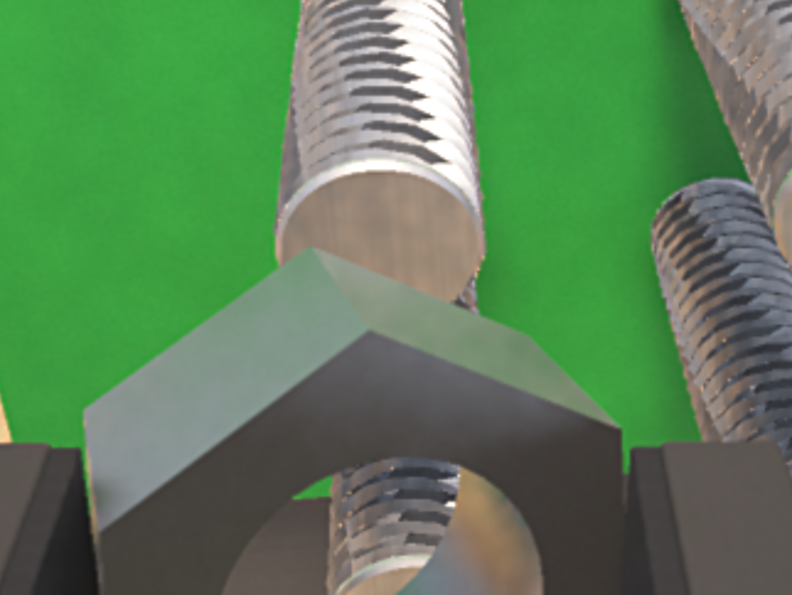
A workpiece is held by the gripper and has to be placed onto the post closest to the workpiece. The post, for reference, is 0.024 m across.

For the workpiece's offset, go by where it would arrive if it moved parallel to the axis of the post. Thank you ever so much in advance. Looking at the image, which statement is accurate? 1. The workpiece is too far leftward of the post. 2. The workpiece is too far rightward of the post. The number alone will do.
1
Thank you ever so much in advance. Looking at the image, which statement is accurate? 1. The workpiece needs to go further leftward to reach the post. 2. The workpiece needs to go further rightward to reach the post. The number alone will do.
2
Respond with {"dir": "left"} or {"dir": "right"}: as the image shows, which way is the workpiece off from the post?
{"dir": "left"}
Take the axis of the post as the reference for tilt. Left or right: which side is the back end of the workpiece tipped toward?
Right
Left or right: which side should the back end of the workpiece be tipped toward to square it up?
Left
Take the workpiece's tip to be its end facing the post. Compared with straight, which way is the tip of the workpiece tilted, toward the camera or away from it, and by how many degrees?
Away from the camera, 21°
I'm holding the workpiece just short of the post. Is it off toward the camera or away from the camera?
It's off toward the camera.
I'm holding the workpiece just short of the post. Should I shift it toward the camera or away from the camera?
I should shift it away from the camera.
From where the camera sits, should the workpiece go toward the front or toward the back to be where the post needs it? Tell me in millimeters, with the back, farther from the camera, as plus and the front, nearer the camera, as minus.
+2.2 mm
